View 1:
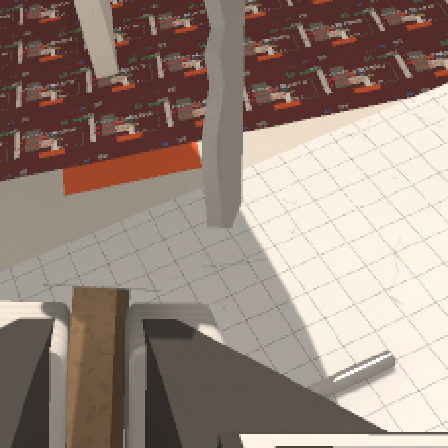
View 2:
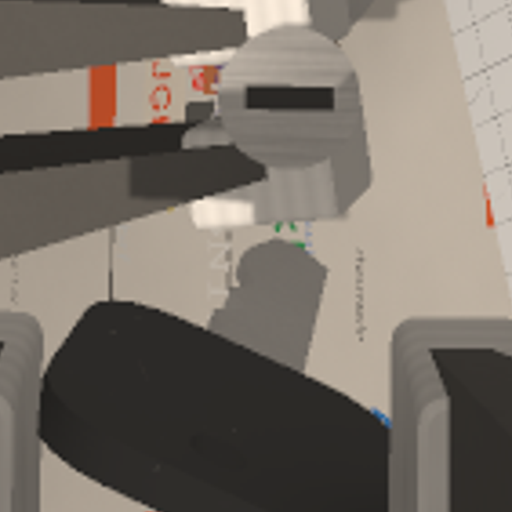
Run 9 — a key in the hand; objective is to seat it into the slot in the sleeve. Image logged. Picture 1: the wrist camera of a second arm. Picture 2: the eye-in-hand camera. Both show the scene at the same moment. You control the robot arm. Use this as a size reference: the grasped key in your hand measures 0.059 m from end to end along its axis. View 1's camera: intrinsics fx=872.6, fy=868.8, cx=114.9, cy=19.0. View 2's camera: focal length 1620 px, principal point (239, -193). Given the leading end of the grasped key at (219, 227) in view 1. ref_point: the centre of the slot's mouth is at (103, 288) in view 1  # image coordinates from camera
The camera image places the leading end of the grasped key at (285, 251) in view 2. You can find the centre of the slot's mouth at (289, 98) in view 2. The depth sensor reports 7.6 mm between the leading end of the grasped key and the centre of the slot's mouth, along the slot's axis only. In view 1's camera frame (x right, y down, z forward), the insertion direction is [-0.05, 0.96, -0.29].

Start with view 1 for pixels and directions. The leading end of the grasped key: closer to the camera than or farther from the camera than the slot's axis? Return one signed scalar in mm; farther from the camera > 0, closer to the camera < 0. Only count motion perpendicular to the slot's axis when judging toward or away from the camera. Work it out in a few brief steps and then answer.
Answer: Tip at (219, 227), slot at (103, 288)
Gap along the axis ≈ 7.6 mm
Pushed straight in, it lands at (218, 294)
Its miss has a component of 0.1 px closer to the camera
Scale that way ≈ 0.06 px/mm
Offset = 0.1 / 0.06 = 1.7 mm
=> -1.7
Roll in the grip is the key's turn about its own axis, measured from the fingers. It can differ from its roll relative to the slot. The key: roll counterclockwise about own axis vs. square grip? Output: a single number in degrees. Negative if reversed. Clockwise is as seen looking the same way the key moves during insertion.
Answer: -22
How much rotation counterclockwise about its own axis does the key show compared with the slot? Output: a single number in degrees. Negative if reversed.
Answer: -22
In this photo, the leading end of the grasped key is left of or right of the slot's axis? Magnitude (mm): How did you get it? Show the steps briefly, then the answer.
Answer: Tip at (219, 227), slot at (103, 288)
Gap along the axis ≈ 7.6 mm
Pushed straight in, it lands at (218, 294)
Its miss has a component of 115.5 px right
Scale that way ≈ 8.56 px/mm
Offset = 115.5 / 8.56 = 13.5 mm
=> 13.5 mm right
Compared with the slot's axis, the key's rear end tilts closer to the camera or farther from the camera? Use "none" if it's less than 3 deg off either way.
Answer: closer
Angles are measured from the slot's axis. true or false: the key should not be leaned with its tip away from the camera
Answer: true
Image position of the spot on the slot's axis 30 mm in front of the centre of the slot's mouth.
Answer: (116, 44)
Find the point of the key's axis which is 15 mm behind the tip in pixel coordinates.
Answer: (222, 101)
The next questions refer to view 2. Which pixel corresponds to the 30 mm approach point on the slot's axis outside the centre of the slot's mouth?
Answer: (290, 158)
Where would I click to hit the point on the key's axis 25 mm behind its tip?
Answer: (258, 332)
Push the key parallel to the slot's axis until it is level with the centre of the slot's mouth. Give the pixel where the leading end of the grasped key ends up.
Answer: (285, 231)
